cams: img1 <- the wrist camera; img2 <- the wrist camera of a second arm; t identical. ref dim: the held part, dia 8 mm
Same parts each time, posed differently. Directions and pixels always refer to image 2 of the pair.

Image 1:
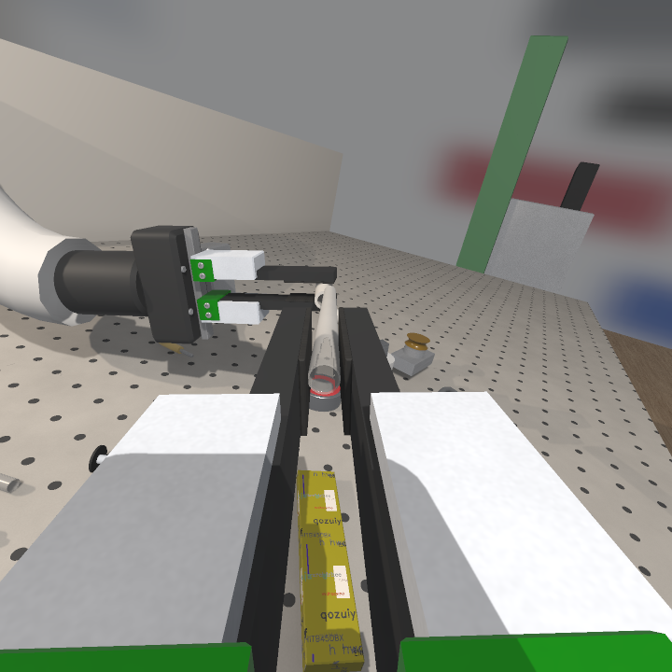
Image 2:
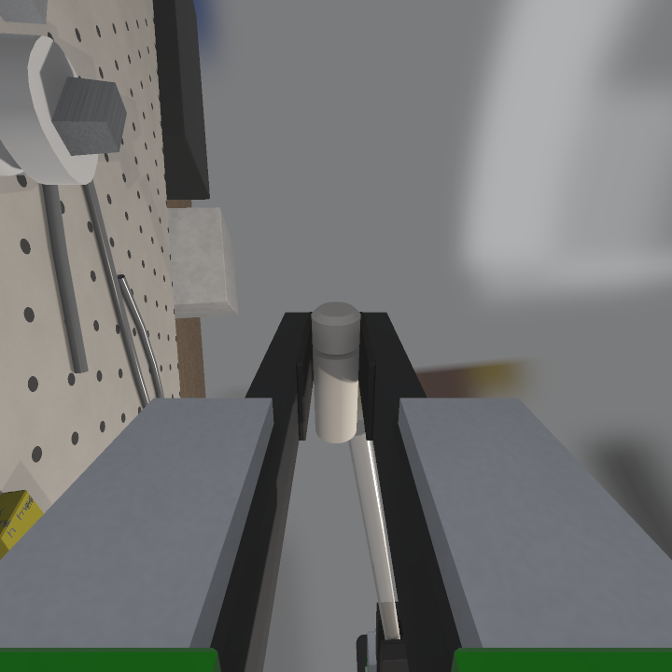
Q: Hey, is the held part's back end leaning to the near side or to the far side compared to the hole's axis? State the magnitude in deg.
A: near side, 1°

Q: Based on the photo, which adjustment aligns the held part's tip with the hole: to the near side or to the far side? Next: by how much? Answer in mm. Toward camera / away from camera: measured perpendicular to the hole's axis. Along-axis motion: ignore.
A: near side, 4.5 mm

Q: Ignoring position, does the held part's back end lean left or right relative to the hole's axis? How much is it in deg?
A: right, 9°
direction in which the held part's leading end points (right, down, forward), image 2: [-0.15, -0.88, -0.45]

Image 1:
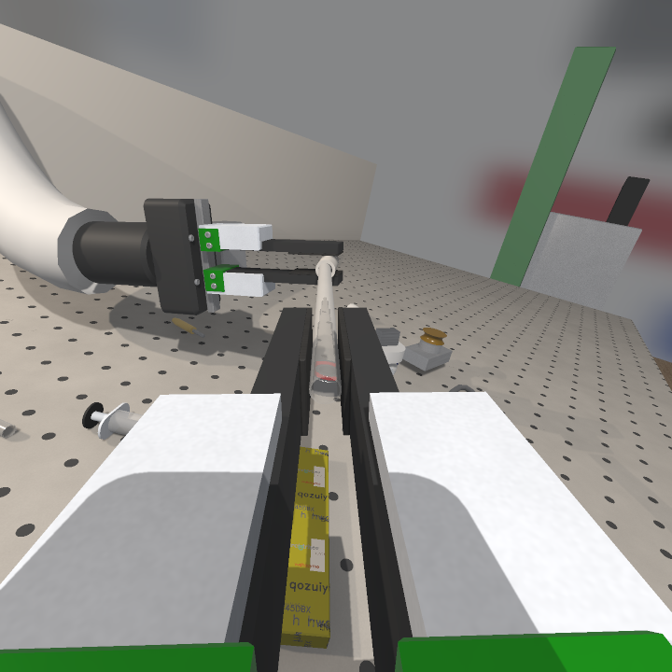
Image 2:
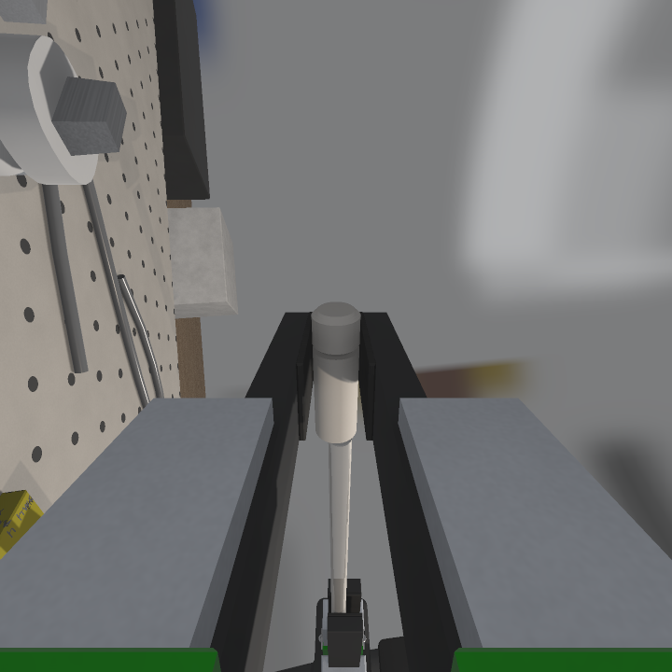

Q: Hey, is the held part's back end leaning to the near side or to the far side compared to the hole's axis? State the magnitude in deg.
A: far side, 6°

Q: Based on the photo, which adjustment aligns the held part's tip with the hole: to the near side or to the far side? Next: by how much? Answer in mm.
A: 0.0 mm

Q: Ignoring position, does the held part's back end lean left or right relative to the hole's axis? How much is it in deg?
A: 0°
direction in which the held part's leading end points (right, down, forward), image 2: [0.00, -0.83, -0.56]

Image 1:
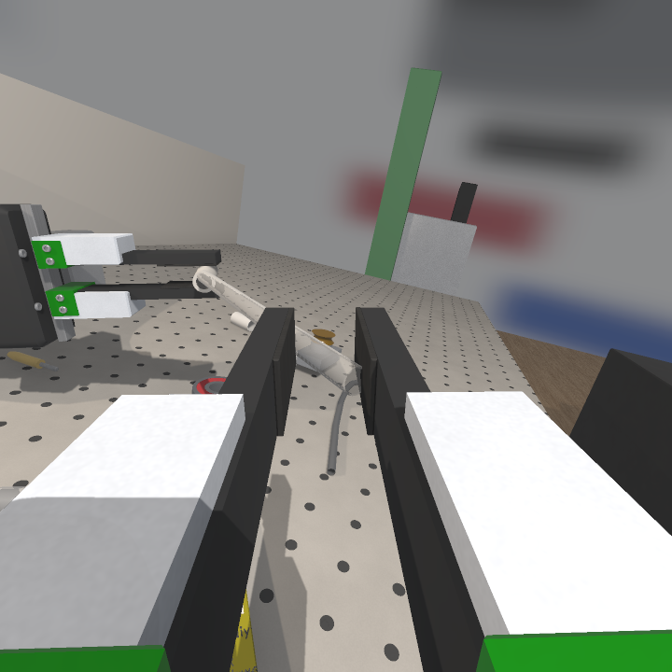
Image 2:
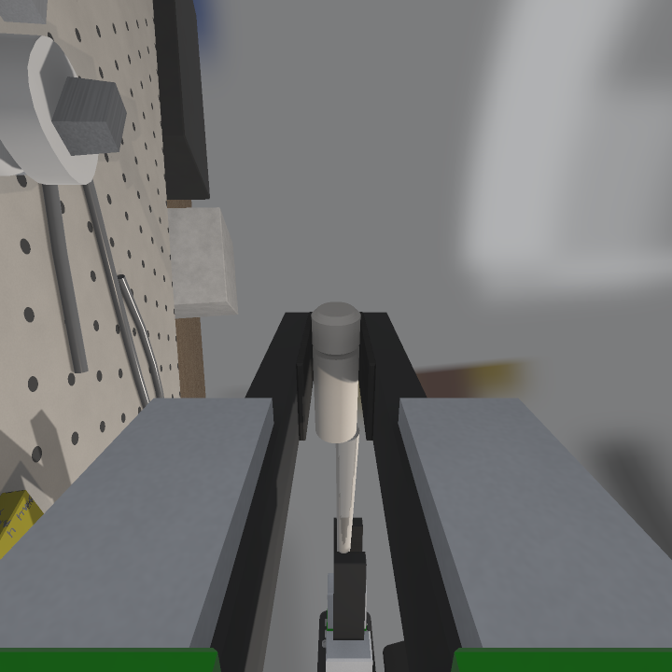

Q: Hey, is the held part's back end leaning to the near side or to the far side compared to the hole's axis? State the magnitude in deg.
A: far side, 17°

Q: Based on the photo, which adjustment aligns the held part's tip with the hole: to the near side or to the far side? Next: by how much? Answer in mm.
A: near side, 0.5 mm

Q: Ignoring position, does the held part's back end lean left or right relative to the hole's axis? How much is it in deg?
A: 0°
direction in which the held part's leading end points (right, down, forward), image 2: [-0.01, -0.70, -0.71]

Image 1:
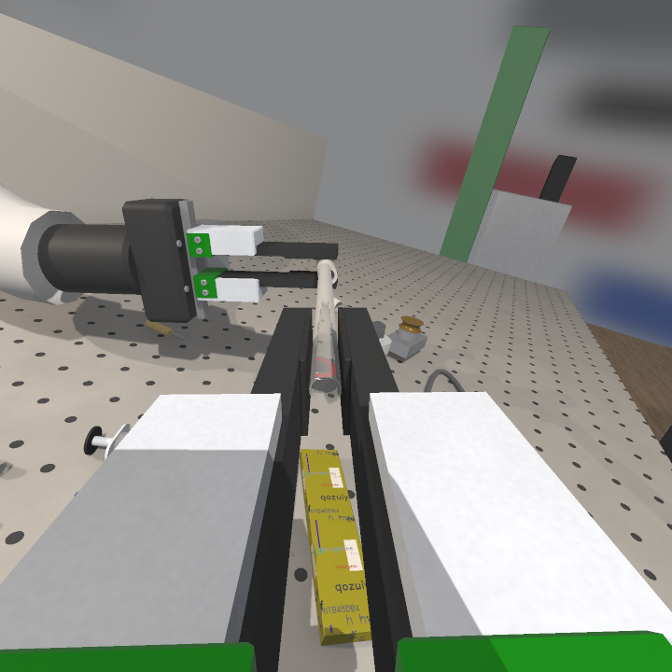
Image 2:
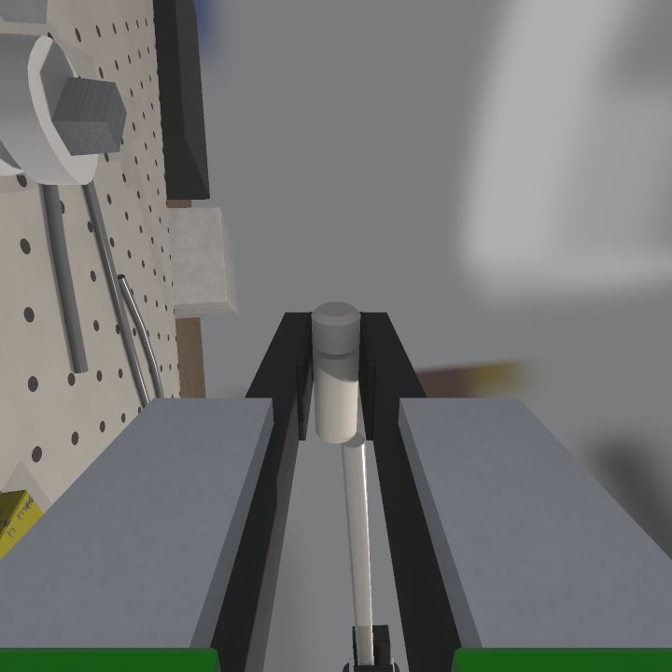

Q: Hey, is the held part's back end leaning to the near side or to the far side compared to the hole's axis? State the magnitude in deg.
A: near side, 3°

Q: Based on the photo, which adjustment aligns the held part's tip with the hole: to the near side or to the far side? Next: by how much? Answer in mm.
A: far side, 2.0 mm

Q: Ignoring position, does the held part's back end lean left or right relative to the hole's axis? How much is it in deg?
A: right, 4°
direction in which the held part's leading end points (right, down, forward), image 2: [-0.07, -0.90, -0.43]

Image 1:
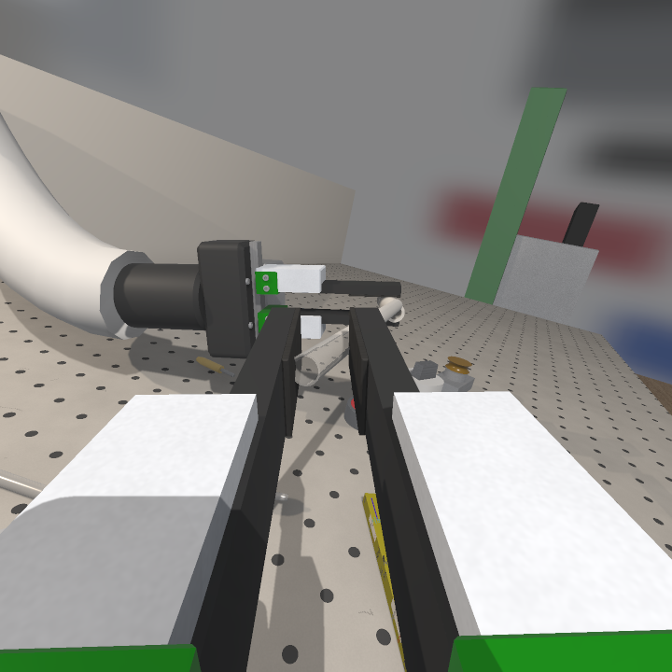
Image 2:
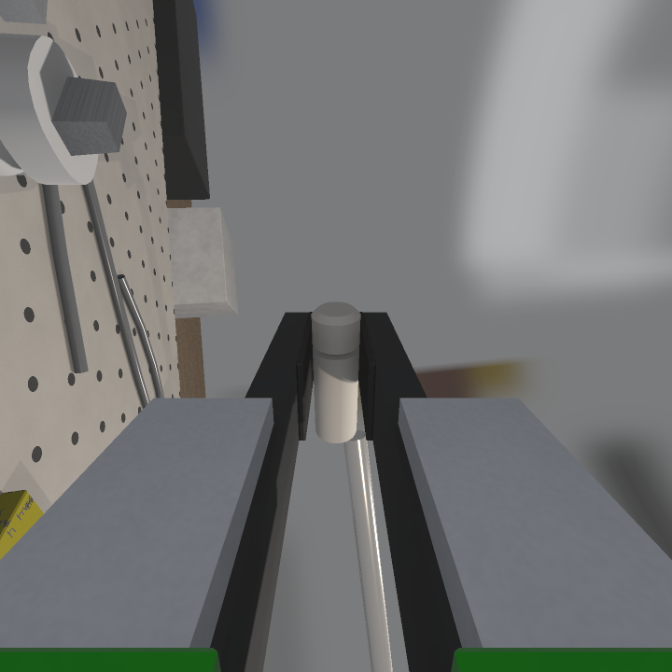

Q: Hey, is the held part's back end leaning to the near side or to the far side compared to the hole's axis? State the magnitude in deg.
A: near side, 19°

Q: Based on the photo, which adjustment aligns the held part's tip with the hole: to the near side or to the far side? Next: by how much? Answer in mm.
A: near side, 0.3 mm

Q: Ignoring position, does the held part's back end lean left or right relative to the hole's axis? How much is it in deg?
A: right, 7°
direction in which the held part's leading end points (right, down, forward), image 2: [-0.12, -0.98, -0.17]
